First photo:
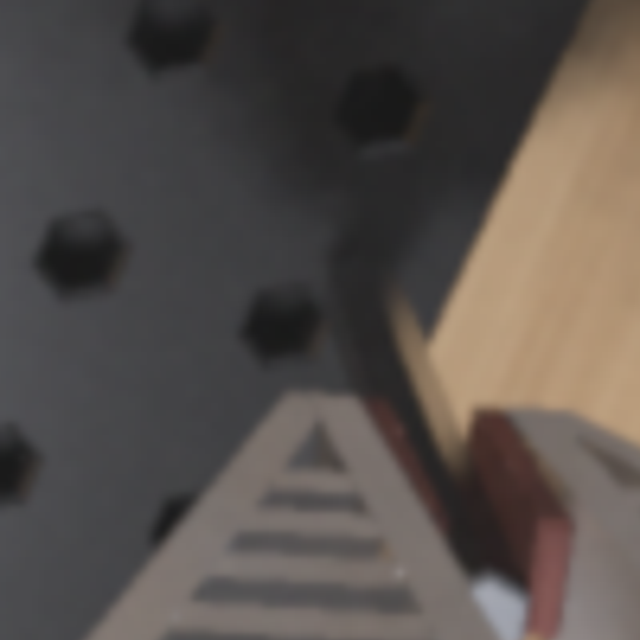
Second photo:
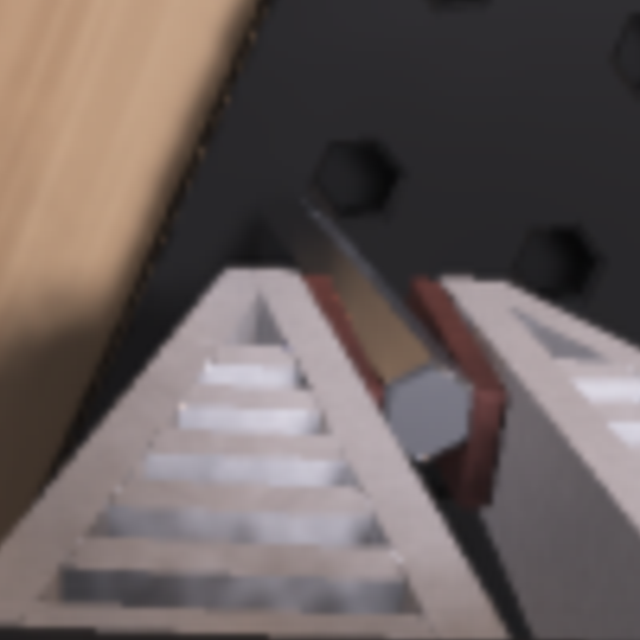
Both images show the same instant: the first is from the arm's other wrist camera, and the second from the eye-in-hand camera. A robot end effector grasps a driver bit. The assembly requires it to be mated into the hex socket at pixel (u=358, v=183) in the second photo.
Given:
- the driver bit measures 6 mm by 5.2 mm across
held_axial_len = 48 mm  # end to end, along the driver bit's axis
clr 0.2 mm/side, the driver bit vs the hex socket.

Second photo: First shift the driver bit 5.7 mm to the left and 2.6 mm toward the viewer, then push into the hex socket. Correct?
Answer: Not yet. That move goes the wrong way. Tilt the driver bit's back end 8 degrees to the left and 3 degrees away from the viewer, pivoting on its tip. Turn it 18 degrees clockwise, as seen from its back end. Shift the driver bit 5.7 mm to the right and 2.6 mm toward the viewer. Then push it straight in.
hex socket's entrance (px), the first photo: [286, 326]
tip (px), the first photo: [358, 286]
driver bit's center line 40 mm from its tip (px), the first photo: [457, 553]
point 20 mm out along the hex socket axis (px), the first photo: [357, 425]
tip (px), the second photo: [292, 235]
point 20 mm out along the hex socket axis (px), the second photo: [377, 259]
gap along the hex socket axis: 1.9 mm
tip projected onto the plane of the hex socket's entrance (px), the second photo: [292, 228]
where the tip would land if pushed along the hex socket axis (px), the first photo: [351, 278]
